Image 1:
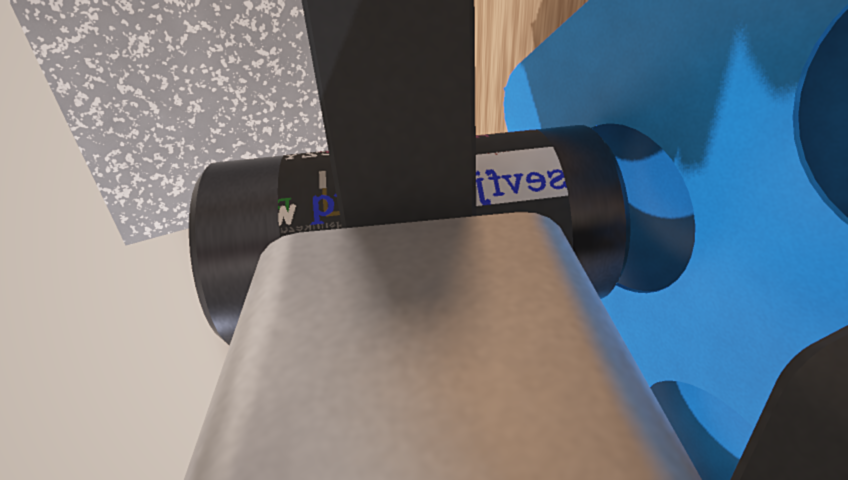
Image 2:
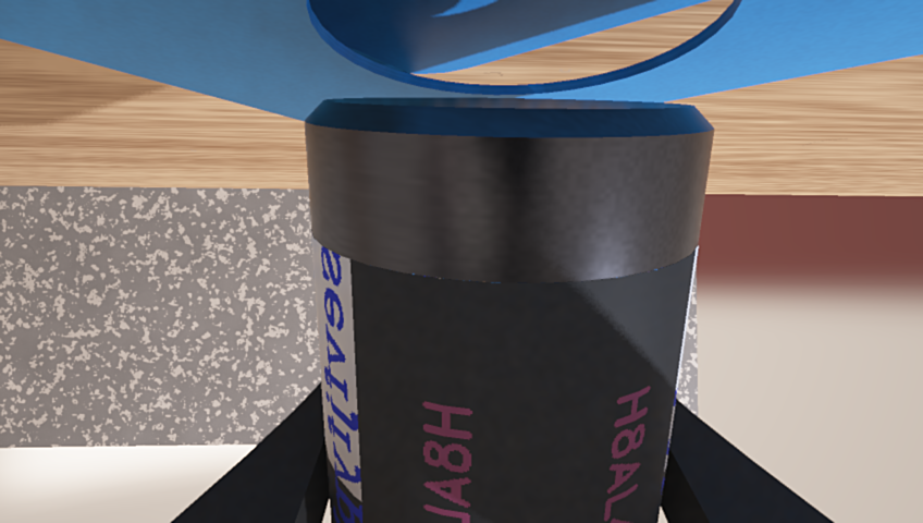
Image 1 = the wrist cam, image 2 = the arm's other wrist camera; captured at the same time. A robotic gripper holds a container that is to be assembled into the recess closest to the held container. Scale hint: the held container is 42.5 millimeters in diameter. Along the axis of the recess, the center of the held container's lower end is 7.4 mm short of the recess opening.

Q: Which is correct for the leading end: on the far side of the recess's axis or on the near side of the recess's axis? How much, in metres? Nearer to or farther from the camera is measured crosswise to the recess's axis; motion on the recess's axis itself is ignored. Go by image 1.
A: far side, 0.0004 m
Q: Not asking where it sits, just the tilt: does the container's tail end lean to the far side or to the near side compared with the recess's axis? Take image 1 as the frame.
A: far side
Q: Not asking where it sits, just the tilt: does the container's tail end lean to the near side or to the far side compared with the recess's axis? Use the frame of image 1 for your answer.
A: far side
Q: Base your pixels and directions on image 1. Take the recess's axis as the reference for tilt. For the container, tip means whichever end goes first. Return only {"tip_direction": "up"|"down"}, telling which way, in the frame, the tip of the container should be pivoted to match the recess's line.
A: {"tip_direction": "up"}
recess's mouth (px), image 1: [617, 210]
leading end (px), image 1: [590, 211]
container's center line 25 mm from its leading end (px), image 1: [491, 223]
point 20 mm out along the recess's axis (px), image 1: [553, 234]
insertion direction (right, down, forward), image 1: [0.89, -0.29, 0.35]
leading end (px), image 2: [504, 101]
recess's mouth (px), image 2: [517, 28]
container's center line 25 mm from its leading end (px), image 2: [497, 313]
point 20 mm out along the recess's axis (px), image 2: [517, 214]
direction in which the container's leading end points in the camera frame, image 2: [0.01, -0.96, -0.29]
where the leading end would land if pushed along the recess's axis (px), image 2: [504, 34]
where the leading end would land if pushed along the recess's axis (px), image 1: [613, 203]
